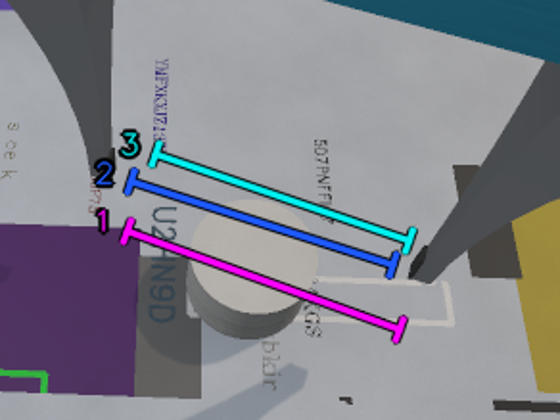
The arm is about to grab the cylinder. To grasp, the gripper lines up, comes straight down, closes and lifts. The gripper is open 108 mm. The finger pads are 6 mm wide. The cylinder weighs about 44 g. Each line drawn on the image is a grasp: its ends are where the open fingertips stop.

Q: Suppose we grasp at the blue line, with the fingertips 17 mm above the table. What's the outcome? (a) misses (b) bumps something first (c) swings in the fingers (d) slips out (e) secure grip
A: d
